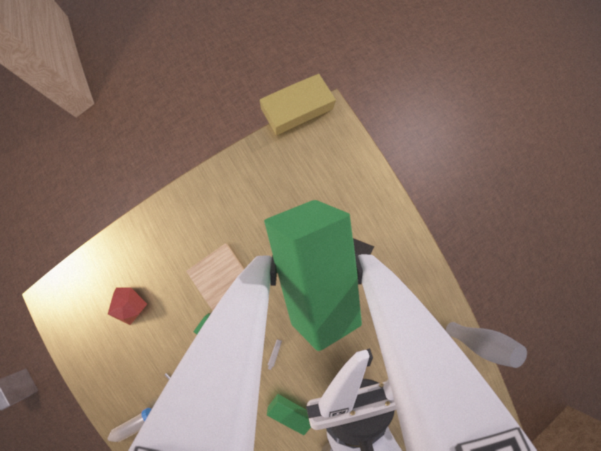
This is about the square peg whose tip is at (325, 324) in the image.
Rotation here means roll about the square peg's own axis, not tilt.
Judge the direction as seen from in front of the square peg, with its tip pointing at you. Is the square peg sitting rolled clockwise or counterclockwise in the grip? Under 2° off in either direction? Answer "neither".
Clockwise
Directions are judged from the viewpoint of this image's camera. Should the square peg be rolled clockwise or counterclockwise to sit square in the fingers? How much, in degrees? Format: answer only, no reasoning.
Clockwise, 30.5°
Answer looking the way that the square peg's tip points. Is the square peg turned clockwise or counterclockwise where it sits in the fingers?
Counterclockwise
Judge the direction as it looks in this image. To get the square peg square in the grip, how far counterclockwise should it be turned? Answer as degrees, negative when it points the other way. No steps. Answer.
-30.5
